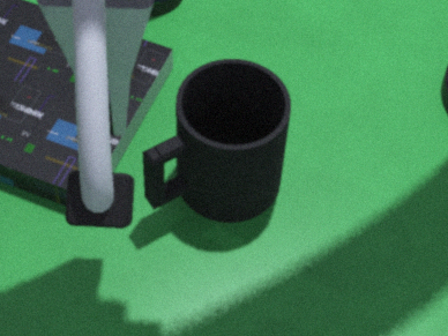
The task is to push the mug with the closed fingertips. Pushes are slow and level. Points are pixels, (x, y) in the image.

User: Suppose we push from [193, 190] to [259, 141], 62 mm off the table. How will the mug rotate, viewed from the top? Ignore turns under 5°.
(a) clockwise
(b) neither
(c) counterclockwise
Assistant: c
